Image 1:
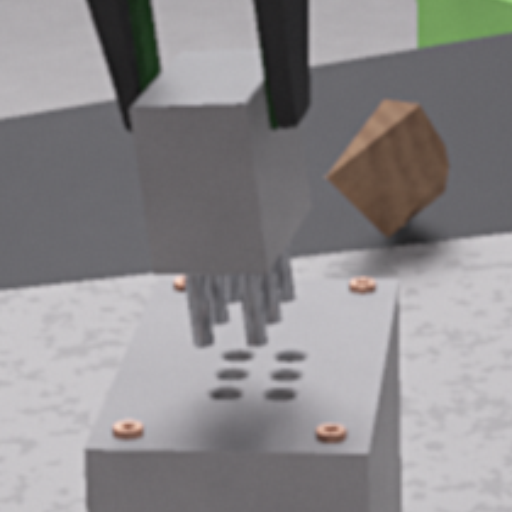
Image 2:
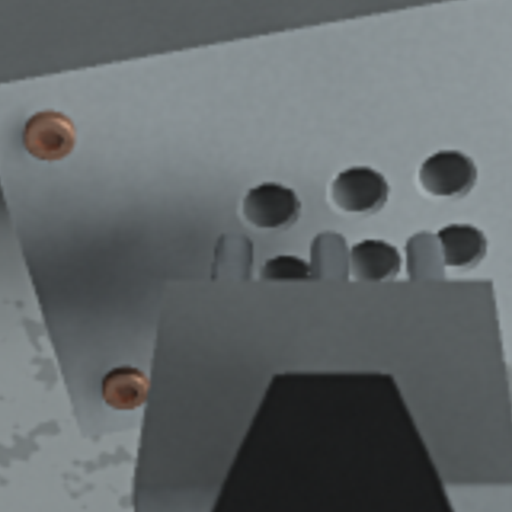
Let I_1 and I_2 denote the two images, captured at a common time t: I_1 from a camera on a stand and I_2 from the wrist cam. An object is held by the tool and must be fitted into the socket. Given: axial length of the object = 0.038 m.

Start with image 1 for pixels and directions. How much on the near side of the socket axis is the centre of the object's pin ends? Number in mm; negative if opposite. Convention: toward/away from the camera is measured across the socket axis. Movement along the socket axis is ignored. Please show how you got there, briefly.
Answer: Image 1: tip at (245, 321), socket at (258, 374)
Image 2: tip at (329, 288), socket at (363, 229)
Let g be the gap along the axis, d the offset away from image 1's camera, and s the offset to the right in image 1
s ≈ -1.8 mm
In image 1 it looks 7.8 mm out along the axis: 0.94 g + 0.35 d = 7.8
In image 2 it looks -3.8 mm across the axis (right is positive): 0.99 d + 0.13 s = -3.8
Solving: g = 9.6 mm, d = -3.6 mm
Final answer: 3.6
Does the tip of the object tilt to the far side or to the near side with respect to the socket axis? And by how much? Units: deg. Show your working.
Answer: Tip at (245, 321)
30 mm back along its center line: (218, 128)
If it were straight, that would be at (240, 123)
The difference has a component of 3.1 px to the near side
At about 1.84 px/mm, that's 3.1 / 1.84 = 1.7 mm
Its rear end leans asin(1.7 / 30) = 3° that way, so its tip points to the far side
Final answer: far side, 3°
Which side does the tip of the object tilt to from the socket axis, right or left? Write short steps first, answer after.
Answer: Tip at (245, 321)
30 mm back along its center line: (218, 128)
If it were straight, that would be at (240, 123)
The difference has a component of 21.4 px left
At about 6.96 px/mm, that's 21.4 / 6.96 = 3.1 mm
Its rear end leans asin(3.1 / 30) = 6° that way, so its tip points right
Final answer: right
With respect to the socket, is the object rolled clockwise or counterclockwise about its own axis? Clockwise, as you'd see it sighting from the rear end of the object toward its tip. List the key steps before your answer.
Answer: Across its tip, its midline runs from (212, 321) to (279, 320)
Matched to the socket, that would run from (211, 323) to (280, 318)
So it's rolled about 10° clockwise
Final answer: clockwise
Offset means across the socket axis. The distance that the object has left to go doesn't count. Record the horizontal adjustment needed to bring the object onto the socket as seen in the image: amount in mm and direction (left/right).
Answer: 1.8 mm right
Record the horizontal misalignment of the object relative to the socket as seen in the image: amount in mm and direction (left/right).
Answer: 1.8 mm left
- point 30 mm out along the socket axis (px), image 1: (253, 179)
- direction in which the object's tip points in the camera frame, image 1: [0.13, 0.96, 0.26]
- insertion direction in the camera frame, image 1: [0.03, 0.98, 0.21]
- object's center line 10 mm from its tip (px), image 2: (329, 353)
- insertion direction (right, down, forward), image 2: [-0.08, -0.53, 0.84]
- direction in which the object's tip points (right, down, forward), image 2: [0.00, -0.46, 0.89]
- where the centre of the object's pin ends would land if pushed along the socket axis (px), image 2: (320, 224)
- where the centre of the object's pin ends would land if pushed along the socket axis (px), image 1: (247, 383)
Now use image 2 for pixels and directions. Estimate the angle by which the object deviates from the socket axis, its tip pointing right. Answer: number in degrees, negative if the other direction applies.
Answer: 4
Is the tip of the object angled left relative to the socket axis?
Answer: no
